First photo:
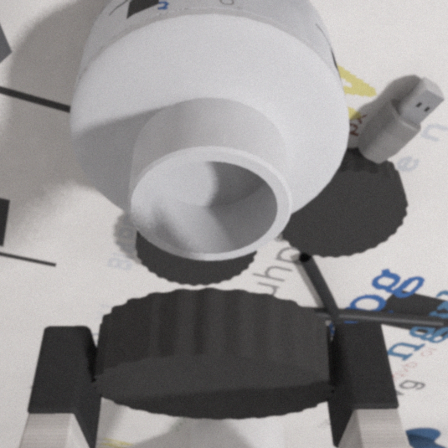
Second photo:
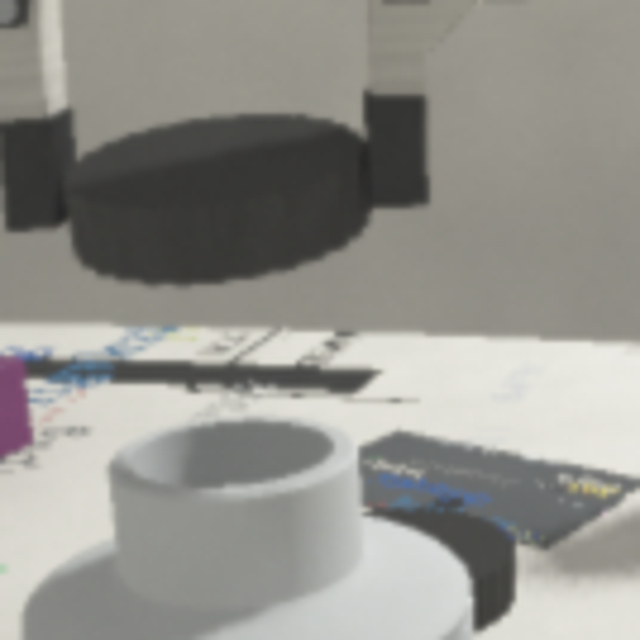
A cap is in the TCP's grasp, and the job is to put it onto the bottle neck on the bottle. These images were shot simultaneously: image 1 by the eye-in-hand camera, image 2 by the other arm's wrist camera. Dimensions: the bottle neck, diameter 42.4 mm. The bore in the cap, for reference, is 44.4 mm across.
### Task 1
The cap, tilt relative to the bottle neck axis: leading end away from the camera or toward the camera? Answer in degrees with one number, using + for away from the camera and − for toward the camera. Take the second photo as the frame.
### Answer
10
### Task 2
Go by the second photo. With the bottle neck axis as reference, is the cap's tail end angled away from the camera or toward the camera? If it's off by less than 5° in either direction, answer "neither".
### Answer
toward
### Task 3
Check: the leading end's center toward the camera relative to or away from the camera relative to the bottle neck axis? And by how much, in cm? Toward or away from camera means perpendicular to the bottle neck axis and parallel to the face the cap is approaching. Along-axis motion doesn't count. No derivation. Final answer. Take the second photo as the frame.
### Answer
away, 0.17 cm
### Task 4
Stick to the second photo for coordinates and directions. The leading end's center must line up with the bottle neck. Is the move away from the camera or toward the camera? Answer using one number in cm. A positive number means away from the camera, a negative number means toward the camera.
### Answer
-0.17
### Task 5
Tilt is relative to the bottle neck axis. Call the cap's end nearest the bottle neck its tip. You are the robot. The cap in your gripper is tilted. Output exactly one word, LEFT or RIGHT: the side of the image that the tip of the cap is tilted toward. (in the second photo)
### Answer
RIGHT
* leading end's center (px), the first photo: (215, 335)
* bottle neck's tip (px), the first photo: (210, 211)
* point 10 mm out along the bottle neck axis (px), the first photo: (210, 241)
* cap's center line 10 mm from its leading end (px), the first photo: (213, 381)
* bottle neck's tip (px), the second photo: (231, 451)
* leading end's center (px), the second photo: (222, 227)
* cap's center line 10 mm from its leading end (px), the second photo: (215, 169)
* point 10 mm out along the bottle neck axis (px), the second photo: (227, 395)
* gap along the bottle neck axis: 3.79 cm
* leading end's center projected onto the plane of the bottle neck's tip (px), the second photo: (238, 448)
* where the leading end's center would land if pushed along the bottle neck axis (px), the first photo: (214, 206)
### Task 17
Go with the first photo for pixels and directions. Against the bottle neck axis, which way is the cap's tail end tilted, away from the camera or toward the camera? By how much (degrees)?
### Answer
away, 11°
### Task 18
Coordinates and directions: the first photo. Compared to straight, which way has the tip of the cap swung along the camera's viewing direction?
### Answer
Toward the camera
